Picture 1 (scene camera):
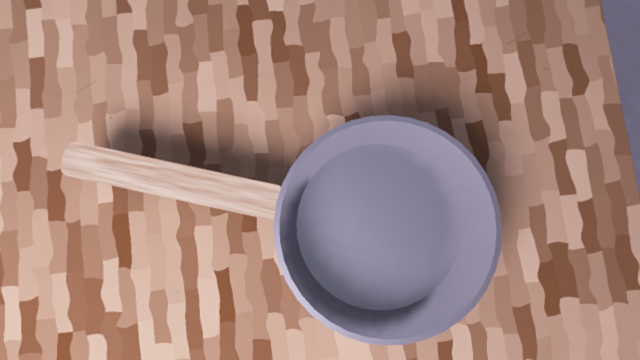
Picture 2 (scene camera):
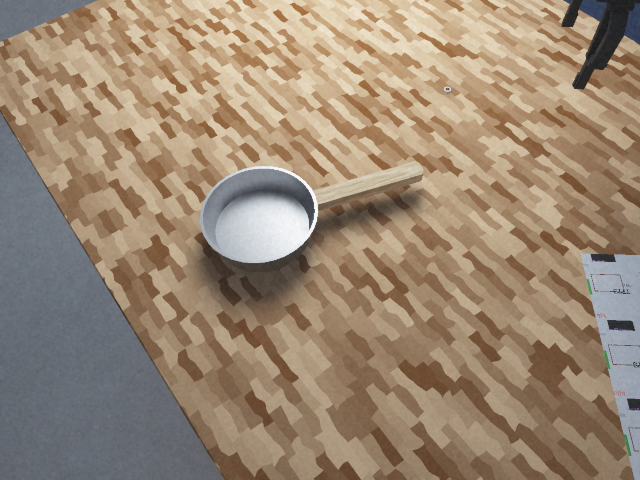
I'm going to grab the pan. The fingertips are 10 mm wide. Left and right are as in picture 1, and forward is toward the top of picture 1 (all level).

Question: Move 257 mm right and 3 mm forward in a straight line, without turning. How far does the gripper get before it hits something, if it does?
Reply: All the way
